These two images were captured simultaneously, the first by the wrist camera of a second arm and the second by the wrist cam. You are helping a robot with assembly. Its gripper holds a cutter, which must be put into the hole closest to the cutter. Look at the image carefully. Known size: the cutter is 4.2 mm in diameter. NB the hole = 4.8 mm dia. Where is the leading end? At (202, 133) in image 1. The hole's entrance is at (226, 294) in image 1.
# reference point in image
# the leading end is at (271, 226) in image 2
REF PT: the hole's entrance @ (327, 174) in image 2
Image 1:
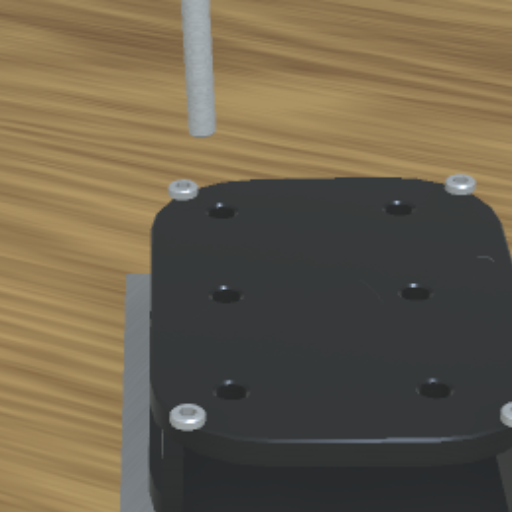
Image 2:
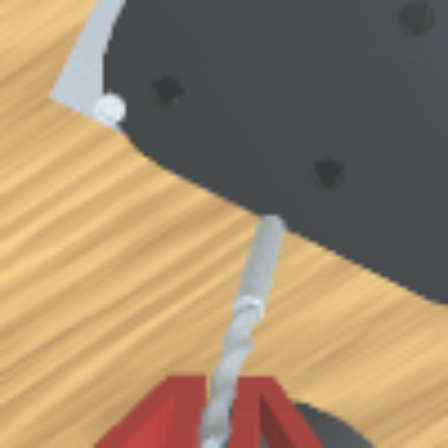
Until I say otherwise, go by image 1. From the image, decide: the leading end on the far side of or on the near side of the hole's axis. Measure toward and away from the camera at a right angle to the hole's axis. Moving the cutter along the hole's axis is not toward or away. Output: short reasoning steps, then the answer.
Image 1: leading end at (202, 133), hole at (226, 294)
Image 2: leading end at (271, 226), hole at (327, 174)
Let g be the gap along the axis, d the offset away from image 1's camera, and s the offset to the right in image 1
s ≈ -4.4 mm
In image 1 it looks 24.4 mm out along the axis: 0.88 g + 0.47 d = 24.4
In image 2 it looks -8.8 mm across the axis (right is positive): -0.85 d + 0.53 s = -8.8
Solving: g = 23.7 mm, d = 7.6 mm
Answer: Far side
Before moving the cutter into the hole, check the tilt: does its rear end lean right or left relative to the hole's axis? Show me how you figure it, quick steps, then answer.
Leading end at (202, 133)
10 mm back along its center line: (199, 70)
If it were straight, that would be at (204, 71)
The difference has a component of 5.2 px left
At about 6.62 px/mm, that's 5.2 / 6.62 = 0.8 mm
Its rear end leans asin(0.8 / 10) = 5° that way, so its leading end points right
Answer: Left
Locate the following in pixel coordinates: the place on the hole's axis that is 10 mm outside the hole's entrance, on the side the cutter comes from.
(228, 236)
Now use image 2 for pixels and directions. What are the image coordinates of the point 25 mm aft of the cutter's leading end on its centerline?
(251, 299)
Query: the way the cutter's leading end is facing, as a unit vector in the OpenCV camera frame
[0.11, -0.34, 0.93]
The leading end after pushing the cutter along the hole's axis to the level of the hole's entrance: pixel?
(274, 174)
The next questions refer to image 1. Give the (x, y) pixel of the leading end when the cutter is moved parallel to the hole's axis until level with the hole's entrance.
(199, 272)
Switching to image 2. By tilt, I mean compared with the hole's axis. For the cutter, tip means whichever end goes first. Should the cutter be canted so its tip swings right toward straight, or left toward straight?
Left
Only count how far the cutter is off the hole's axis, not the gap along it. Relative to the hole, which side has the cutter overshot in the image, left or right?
Left
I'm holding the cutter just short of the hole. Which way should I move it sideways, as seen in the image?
Right.
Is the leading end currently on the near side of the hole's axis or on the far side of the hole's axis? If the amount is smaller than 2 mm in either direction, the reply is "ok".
ok
